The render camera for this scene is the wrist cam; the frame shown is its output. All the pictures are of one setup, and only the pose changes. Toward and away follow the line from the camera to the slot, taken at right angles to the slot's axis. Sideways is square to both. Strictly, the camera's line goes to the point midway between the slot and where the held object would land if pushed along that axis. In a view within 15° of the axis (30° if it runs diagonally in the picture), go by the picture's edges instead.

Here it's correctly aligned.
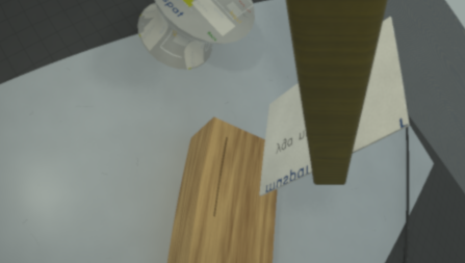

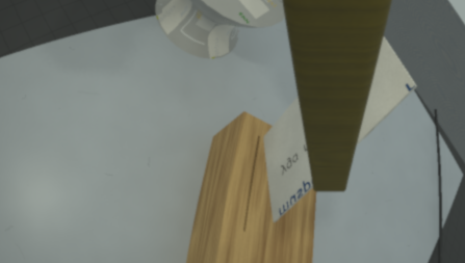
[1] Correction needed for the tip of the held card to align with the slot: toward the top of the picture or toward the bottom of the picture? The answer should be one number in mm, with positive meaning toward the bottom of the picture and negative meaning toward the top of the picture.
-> -1.7
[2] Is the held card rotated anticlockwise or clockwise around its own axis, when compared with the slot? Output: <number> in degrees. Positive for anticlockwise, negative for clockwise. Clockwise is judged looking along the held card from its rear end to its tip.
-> 2.6
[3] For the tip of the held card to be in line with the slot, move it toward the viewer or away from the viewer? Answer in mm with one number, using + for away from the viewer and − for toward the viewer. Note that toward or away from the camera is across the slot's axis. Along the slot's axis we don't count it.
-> -2.1
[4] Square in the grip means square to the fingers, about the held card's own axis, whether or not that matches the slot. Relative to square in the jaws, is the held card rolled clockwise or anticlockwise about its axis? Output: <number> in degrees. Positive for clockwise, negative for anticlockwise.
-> -0.4
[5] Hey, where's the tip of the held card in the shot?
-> (268, 176)
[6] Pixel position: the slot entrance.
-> (251, 180)

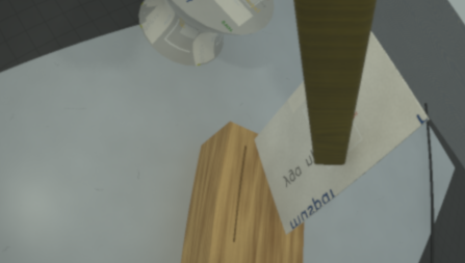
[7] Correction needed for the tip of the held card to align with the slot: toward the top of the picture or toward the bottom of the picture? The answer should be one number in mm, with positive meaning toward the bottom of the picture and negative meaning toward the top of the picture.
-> -3.3
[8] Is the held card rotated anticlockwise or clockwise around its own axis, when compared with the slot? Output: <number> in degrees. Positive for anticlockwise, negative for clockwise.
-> 16.4
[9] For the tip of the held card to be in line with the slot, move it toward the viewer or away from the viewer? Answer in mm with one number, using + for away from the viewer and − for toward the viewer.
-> -6.0
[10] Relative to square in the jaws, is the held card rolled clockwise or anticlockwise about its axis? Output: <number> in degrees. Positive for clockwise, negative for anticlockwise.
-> -17.0
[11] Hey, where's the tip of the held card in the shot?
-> (269, 184)
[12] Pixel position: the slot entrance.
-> (239, 191)

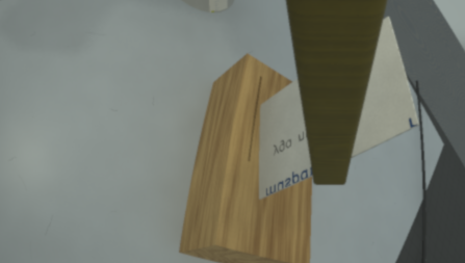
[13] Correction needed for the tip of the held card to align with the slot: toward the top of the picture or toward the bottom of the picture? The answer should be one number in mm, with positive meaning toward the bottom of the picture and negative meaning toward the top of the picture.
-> -16.2
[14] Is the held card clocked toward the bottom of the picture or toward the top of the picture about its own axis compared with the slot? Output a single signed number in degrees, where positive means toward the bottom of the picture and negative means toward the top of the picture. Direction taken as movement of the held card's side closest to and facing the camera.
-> 4.4
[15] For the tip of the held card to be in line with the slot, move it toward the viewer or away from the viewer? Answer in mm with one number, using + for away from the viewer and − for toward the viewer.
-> 10.8
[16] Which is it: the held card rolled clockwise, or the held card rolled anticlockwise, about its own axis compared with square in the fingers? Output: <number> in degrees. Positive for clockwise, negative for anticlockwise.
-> -4.4
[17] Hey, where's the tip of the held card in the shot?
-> (259, 149)
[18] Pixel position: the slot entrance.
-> (255, 115)

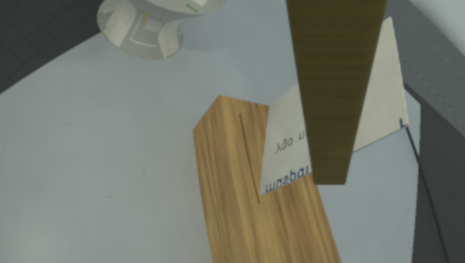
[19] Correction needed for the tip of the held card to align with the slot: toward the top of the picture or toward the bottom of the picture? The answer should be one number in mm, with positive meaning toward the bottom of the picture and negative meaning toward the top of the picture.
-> -2.8
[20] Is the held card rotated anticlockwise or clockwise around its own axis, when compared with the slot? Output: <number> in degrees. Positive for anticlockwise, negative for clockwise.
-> -14.8
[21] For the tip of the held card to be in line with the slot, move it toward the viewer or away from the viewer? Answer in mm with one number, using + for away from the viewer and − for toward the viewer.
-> -3.3
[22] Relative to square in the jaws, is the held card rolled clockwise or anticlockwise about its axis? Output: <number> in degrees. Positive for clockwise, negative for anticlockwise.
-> 0.0
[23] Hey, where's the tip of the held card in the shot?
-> (264, 147)
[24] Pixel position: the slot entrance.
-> (248, 155)

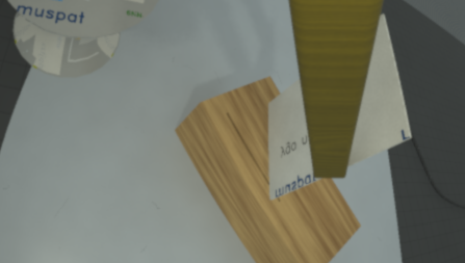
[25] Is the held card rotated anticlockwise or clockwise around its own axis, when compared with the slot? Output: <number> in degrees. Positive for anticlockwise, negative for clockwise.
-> -36.8
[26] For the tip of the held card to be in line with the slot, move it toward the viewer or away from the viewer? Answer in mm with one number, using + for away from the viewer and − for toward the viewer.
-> -5.2
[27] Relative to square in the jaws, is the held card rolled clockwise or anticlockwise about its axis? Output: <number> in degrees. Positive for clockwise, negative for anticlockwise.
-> -8.5
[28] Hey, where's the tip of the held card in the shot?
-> (269, 149)
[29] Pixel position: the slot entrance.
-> (252, 157)
